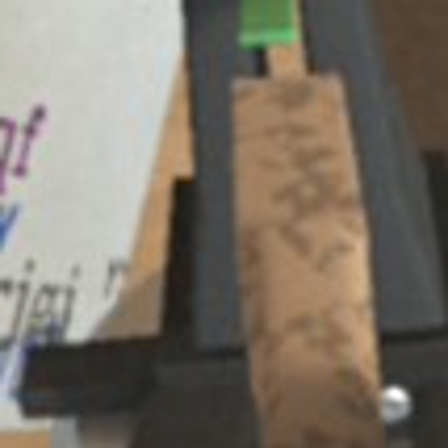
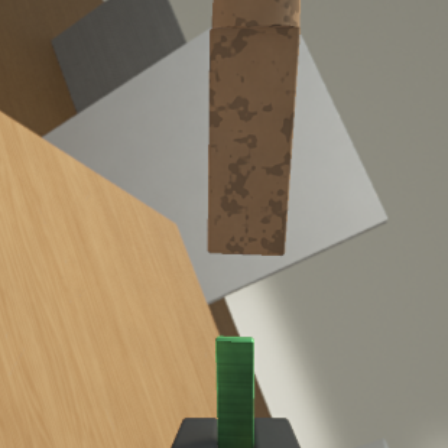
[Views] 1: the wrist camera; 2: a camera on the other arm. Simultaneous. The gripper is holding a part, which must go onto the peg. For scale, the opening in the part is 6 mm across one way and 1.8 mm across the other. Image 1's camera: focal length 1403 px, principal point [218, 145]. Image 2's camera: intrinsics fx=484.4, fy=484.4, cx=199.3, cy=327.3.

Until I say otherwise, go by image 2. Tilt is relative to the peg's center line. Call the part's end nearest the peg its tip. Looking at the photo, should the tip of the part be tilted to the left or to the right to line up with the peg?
To the right.

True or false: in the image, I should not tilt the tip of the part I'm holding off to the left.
True

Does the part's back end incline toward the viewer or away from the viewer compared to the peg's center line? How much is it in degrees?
0°

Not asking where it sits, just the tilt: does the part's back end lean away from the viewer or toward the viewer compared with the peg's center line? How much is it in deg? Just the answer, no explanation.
0°

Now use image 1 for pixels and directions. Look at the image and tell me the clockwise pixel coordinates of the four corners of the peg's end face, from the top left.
[238, 35], [294, 32], [295, 44], [239, 47]

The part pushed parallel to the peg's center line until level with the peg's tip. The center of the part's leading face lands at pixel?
[284, 38]

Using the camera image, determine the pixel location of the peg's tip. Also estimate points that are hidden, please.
[267, 39]

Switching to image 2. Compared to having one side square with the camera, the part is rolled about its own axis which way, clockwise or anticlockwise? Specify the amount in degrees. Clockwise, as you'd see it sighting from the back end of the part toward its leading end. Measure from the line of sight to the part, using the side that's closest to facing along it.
Clockwise, 3°

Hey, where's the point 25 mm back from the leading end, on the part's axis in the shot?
[255, 32]

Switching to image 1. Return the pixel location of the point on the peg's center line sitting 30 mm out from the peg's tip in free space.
[267, 212]

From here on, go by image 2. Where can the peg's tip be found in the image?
[234, 337]

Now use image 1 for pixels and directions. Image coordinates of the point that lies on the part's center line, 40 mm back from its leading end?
[316, 401]

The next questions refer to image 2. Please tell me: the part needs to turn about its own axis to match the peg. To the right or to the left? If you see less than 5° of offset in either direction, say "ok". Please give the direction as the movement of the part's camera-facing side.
ok

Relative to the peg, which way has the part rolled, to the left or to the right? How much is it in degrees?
0°

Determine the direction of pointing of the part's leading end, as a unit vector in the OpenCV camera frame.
[0.00, 0.93, 0.37]

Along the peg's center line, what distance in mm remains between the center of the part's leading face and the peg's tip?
13 mm

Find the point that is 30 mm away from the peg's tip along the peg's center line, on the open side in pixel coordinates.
[232, 106]

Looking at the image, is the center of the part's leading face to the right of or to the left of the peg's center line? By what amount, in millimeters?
Right, 2 mm

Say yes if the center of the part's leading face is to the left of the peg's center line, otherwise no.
No

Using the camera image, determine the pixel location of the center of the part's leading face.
[246, 250]

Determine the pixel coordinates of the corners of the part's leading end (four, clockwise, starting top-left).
[212, 244], [284, 247], [284, 256], [206, 253]

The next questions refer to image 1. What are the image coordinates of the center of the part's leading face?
[285, 102]

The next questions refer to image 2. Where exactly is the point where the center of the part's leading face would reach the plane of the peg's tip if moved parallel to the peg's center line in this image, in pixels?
[246, 337]

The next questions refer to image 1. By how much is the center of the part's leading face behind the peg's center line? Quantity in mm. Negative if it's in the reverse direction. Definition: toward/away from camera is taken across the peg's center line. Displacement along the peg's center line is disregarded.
0
